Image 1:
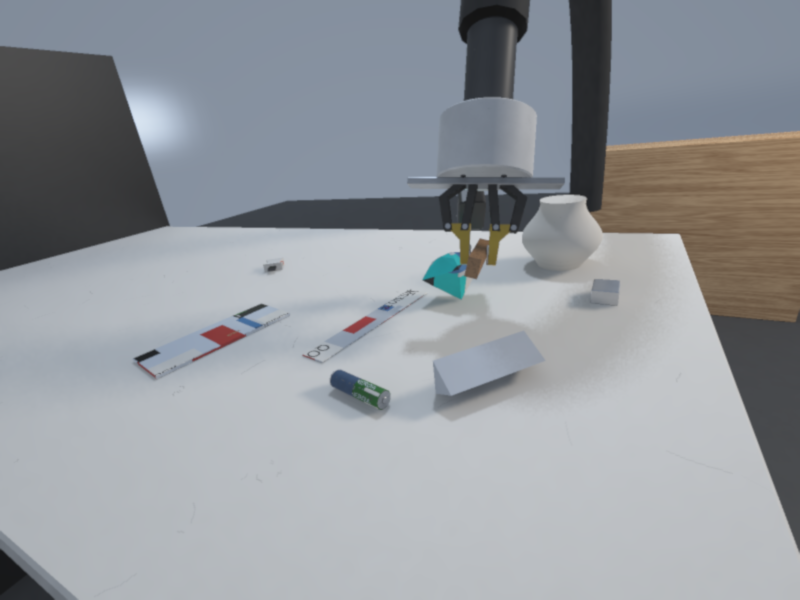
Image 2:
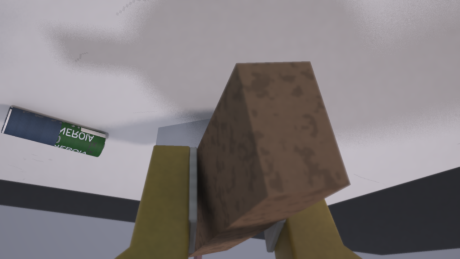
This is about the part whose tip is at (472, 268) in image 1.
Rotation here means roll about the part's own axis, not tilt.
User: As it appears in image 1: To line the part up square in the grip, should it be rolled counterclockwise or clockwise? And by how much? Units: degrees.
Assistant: Counterclockwise, 10°
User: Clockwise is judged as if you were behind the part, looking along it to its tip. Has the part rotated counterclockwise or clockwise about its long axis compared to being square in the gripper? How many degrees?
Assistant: Counterclockwise, 10°
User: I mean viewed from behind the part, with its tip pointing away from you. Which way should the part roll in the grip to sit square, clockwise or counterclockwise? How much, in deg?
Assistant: Clockwise, 10°
